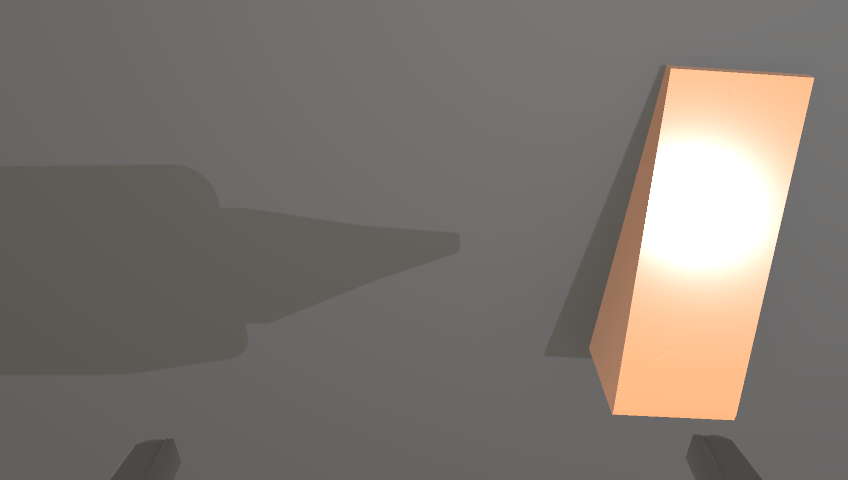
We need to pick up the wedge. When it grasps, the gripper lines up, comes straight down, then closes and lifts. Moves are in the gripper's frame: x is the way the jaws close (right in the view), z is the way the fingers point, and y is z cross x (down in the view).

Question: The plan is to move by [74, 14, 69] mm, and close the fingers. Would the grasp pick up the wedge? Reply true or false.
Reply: true
